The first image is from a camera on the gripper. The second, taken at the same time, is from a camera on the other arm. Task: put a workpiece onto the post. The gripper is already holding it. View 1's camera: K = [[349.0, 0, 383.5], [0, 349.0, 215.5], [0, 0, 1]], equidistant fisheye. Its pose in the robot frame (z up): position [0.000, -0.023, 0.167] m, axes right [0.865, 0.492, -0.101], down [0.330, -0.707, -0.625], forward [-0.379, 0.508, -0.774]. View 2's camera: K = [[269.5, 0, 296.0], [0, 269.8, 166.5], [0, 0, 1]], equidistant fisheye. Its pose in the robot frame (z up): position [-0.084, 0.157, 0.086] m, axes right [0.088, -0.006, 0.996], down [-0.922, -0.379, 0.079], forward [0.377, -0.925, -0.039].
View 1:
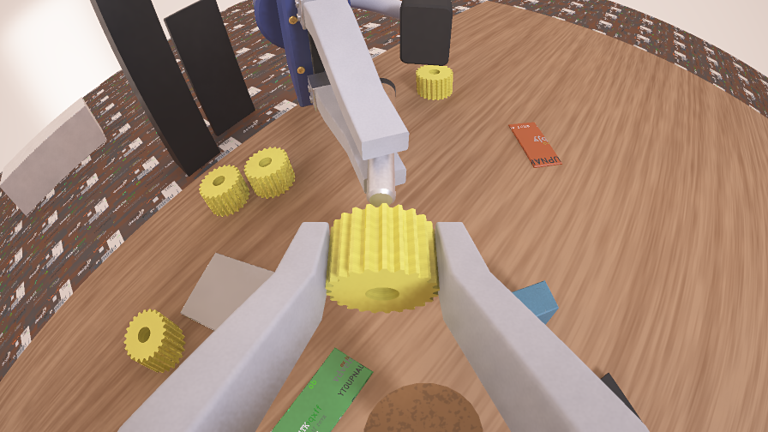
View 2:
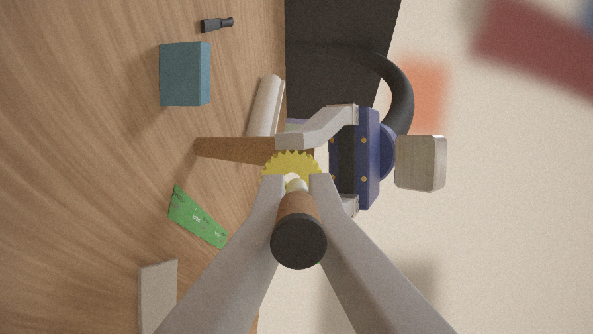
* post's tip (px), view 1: (381, 200)
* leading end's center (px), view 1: (382, 234)
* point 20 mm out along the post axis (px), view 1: (380, 253)
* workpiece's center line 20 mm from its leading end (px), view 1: (382, 293)
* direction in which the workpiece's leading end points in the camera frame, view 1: [0.00, -0.81, 0.58]
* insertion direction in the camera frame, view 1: [0.00, -0.81, 0.59]
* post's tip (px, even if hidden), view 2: (296, 187)
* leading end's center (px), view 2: (291, 182)
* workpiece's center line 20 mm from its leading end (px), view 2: (292, 175)
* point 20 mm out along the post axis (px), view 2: (296, 180)
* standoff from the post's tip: 11.9 mm
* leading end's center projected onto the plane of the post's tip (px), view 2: (291, 186)
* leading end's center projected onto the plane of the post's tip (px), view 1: (382, 204)
